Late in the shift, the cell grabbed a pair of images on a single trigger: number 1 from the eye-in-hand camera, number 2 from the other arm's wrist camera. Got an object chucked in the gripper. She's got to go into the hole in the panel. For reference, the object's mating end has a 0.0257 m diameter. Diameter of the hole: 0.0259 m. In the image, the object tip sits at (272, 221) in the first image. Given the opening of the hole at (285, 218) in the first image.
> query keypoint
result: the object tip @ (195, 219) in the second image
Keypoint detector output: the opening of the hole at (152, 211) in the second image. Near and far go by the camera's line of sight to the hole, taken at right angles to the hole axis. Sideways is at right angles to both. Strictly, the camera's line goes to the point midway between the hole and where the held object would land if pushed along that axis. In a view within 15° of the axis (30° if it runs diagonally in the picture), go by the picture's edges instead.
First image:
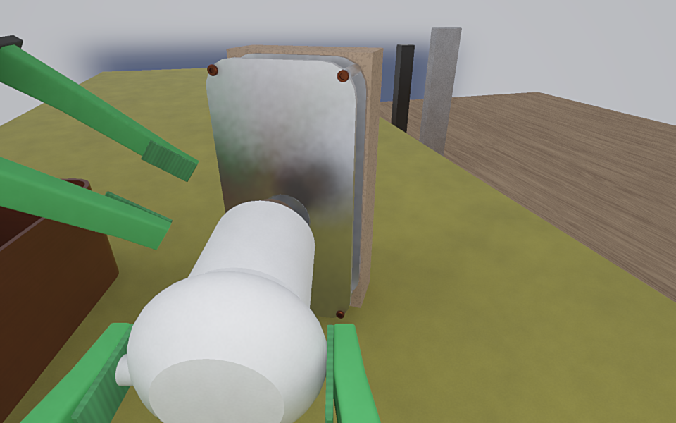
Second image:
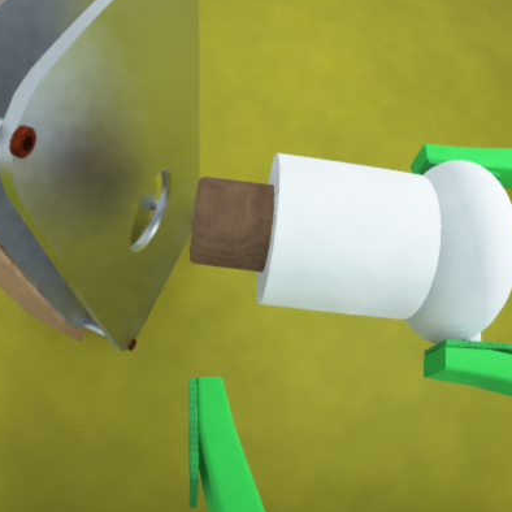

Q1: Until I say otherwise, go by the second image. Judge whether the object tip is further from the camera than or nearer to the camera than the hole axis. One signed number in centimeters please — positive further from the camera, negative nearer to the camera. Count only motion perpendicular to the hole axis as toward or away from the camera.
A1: -0.60
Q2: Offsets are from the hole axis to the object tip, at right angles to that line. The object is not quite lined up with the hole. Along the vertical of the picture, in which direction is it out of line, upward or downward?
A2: Upward
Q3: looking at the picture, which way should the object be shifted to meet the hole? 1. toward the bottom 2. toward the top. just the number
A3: 1
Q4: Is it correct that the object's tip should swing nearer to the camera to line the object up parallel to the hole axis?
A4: no
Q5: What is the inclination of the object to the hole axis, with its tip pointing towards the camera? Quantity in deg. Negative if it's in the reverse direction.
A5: 8
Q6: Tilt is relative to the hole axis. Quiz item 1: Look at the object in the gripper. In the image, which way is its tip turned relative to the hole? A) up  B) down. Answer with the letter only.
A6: B
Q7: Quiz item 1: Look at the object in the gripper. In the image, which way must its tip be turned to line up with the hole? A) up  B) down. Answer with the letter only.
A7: A
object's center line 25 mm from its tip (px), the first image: (263, 250)
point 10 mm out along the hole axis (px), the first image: (277, 227)
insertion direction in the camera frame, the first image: [0.29, -0.45, 0.85]
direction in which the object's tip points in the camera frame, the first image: [0.01, -0.47, 0.88]
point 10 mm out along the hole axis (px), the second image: (181, 222)
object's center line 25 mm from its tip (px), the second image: (279, 230)
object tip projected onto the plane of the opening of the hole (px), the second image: (149, 201)
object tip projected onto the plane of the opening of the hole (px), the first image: (284, 207)
